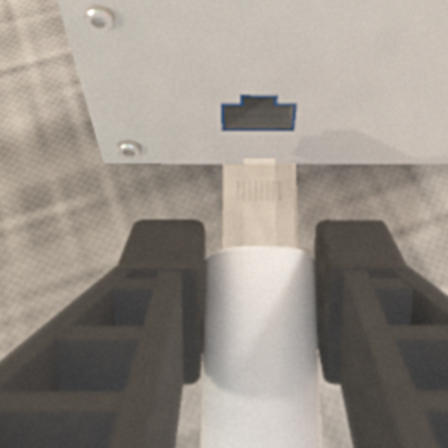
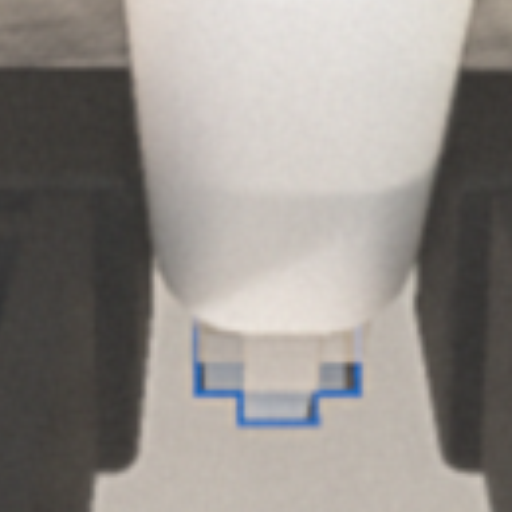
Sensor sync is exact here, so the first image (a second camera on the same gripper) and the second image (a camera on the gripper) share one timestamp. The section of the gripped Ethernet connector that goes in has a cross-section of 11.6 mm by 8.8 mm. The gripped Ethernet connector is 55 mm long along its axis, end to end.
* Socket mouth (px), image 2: (277, 344)
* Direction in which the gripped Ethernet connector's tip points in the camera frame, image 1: [-0.01, -0.91, 0.41]

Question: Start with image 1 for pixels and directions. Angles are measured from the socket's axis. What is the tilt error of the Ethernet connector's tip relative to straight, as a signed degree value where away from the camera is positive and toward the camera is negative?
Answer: -9°
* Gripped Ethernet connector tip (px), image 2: (280, 317)
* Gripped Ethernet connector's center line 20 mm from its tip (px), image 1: (260, 290)
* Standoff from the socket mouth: 11.0 mm
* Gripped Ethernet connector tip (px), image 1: (259, 170)
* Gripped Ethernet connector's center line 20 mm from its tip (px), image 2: (286, 203)
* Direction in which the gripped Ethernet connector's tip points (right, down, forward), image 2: [-0.02, 0.54, 0.84]
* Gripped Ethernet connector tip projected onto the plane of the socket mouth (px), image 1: (258, 117)
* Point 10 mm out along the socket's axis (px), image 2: (280, 319)
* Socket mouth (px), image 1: (258, 117)

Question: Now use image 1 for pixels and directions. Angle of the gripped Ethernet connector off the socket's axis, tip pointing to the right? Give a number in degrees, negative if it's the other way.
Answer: 0
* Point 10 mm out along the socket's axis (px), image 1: (258, 165)
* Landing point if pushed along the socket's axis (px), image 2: (277, 344)

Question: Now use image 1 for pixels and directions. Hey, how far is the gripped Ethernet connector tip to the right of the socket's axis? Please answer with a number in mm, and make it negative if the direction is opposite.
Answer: 0.0
